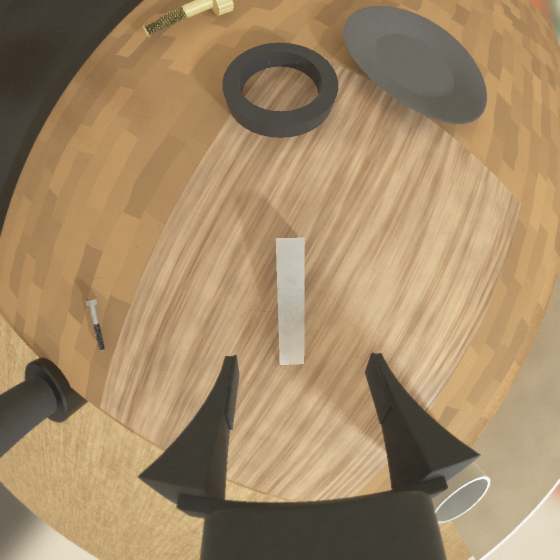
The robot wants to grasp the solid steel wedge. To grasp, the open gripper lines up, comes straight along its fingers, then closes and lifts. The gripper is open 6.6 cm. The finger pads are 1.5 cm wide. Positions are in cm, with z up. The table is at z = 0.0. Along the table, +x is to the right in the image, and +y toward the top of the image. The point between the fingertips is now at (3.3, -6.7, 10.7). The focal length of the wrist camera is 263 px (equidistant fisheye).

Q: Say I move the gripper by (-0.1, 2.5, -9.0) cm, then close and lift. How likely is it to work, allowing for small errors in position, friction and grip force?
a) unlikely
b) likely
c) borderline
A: c
